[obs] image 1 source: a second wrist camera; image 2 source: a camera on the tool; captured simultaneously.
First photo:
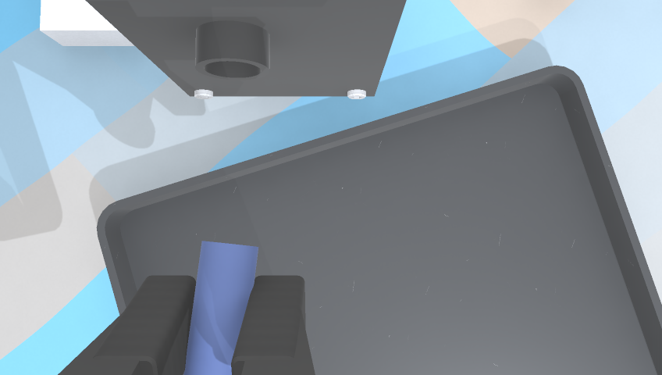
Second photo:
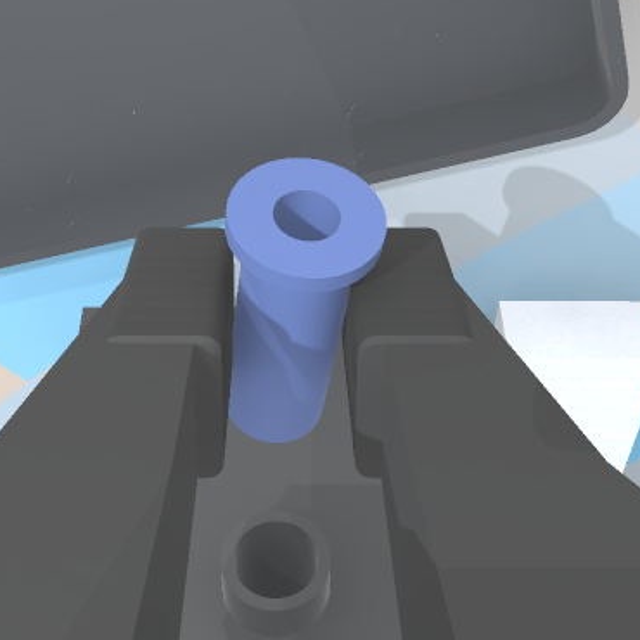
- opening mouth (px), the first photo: (232, 69)
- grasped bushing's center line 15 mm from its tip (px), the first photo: (220, 321)
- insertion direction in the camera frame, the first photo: [0.00, -1.00, 0.07]
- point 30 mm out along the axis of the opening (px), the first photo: (230, 219)
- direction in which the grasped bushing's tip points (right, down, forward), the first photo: [0.10, -0.99, 0.13]
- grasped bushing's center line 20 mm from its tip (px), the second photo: (293, 288)
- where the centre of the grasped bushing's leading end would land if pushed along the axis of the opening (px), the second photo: (275, 558)
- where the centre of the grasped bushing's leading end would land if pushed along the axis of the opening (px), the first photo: (232, 70)
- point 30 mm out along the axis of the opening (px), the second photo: (274, 426)

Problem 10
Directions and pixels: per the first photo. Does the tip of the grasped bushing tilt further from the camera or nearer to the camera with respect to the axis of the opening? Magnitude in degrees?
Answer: 2° further

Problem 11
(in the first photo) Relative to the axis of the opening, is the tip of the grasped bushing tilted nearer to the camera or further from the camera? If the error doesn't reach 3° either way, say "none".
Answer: none
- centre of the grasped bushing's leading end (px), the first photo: (230, 244)
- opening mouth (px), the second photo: (275, 558)

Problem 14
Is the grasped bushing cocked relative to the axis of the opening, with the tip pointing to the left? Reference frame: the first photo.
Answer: no

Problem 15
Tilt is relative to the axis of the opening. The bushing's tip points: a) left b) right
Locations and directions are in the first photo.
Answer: b
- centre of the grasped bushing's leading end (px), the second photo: (274, 399)

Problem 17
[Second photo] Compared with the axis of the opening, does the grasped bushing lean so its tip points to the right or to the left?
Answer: left

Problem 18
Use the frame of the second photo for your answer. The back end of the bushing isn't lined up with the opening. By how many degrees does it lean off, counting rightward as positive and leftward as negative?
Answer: +6°
